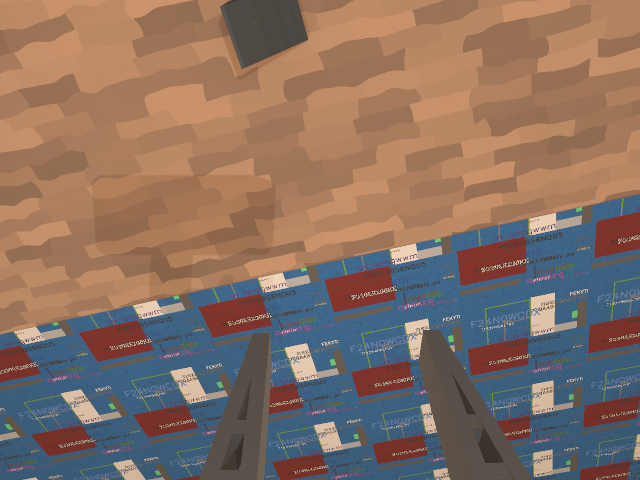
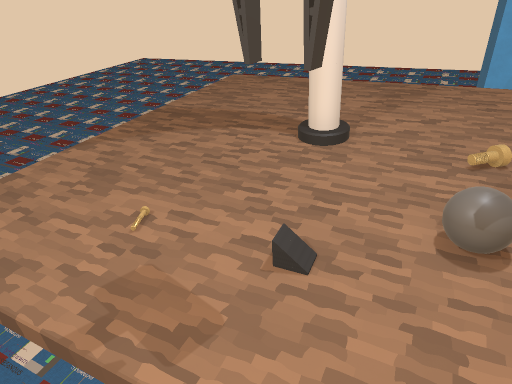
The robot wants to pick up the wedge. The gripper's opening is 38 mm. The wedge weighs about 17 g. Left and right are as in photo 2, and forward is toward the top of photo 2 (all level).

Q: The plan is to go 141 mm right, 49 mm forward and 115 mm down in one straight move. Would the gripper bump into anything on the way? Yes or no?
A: No
